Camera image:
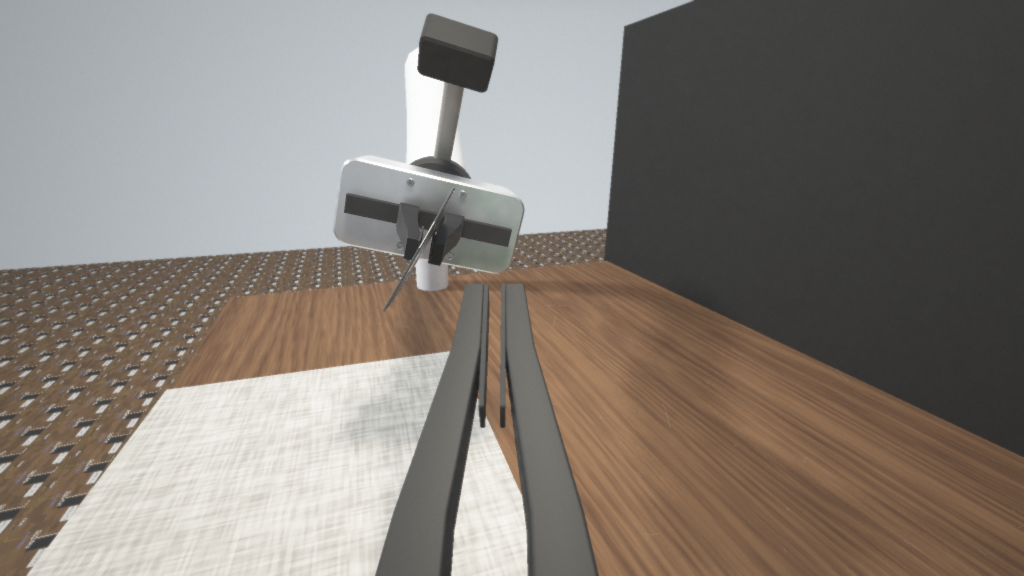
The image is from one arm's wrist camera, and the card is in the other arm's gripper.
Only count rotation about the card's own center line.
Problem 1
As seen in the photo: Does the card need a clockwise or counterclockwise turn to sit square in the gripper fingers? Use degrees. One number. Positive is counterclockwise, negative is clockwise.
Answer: +19

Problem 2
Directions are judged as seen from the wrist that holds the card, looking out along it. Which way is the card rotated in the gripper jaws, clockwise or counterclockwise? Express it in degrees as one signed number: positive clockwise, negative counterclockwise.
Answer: -19

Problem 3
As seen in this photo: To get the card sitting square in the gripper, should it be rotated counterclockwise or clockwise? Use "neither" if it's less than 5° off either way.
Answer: Counterclockwise
